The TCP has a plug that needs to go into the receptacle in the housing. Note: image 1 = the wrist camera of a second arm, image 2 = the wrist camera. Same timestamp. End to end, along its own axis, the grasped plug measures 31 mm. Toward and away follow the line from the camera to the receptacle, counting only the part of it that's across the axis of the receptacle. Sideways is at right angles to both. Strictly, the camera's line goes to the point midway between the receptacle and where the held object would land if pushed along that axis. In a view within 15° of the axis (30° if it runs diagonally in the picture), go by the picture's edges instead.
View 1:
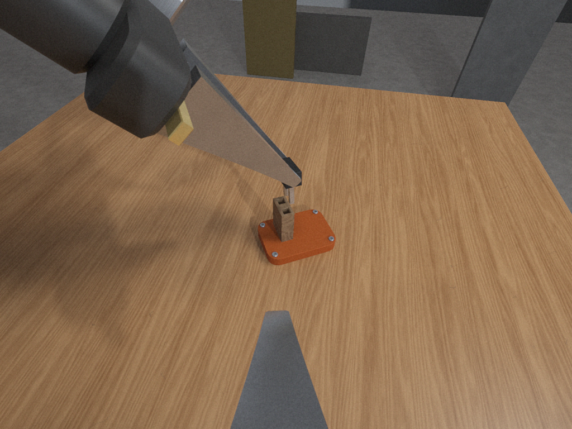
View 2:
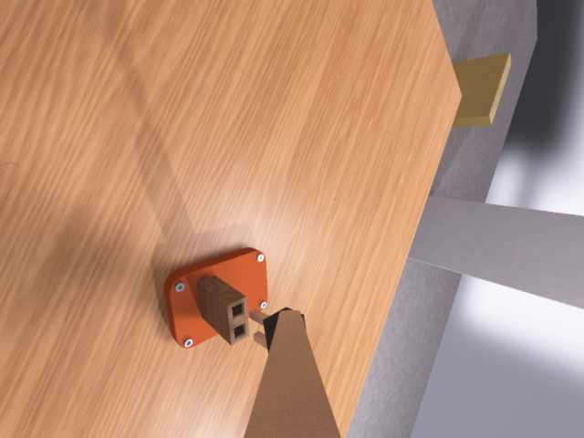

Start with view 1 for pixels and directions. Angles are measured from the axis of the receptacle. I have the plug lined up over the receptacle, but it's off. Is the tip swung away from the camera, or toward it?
Toward the camera.
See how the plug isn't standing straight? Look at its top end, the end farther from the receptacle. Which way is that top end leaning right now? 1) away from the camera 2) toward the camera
1
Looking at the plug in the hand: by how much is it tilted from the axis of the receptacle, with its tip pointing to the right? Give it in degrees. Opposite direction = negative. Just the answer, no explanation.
3.7
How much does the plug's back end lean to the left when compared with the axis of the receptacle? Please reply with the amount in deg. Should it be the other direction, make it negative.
3.7
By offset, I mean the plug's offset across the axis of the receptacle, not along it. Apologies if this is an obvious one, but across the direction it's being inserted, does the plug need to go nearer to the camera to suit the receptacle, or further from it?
nearer
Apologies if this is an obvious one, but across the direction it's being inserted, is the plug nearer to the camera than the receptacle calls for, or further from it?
further
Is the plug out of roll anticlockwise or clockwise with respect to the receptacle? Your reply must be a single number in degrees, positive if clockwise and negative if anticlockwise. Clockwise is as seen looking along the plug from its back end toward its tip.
-0.8
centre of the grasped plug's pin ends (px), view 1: [288, 198]
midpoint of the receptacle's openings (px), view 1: [283, 205]
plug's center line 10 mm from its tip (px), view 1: [288, 188]
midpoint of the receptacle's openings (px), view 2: [238, 321]
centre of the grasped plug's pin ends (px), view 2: [254, 324]
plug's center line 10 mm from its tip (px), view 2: [266, 331]
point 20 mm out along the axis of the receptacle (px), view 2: [263, 341]
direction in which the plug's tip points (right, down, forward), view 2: [-0.67, -0.06, 0.74]
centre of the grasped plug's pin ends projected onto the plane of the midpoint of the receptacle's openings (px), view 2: [246, 318]
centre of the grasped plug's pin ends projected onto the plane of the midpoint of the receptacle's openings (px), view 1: [288, 205]
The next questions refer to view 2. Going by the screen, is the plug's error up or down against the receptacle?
The error is up on the screen.
